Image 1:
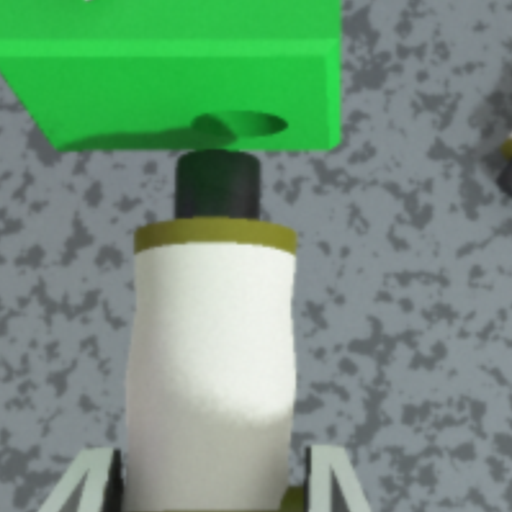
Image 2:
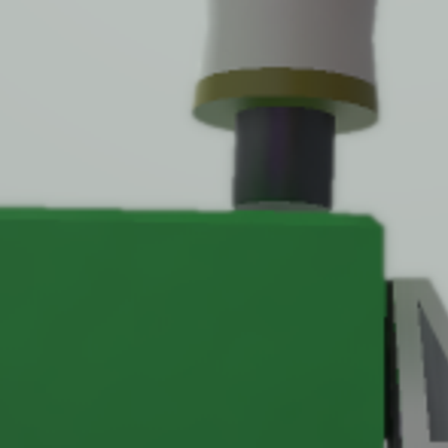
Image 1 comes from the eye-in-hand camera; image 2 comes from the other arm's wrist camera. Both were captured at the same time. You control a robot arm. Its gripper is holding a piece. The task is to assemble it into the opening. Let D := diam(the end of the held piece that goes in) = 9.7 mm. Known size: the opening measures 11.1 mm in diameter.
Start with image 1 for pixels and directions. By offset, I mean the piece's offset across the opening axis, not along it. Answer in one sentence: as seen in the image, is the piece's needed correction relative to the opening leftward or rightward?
Its needed correction is rightward.
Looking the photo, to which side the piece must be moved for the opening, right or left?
Right
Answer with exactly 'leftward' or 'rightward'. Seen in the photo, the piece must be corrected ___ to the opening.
rightward
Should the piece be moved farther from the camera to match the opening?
No
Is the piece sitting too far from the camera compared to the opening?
Yes
